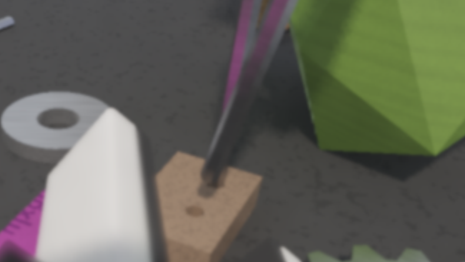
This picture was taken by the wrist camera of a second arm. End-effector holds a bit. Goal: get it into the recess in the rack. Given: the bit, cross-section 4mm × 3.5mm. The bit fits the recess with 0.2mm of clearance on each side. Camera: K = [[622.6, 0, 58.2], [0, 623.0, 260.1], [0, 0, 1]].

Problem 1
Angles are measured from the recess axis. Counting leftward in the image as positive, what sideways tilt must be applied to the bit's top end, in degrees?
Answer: 9°
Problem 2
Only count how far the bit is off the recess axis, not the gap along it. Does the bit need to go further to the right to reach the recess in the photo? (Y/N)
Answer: N
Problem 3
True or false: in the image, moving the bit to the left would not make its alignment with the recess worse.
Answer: True
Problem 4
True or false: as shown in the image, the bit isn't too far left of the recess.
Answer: True
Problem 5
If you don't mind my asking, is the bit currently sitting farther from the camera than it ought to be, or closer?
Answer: closer
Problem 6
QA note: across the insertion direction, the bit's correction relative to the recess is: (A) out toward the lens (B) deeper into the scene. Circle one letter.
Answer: B
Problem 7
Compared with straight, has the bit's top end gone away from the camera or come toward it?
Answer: Toward
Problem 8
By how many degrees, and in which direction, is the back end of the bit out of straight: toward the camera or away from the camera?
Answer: 12°, toward the camera
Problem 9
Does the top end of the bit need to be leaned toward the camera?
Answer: No
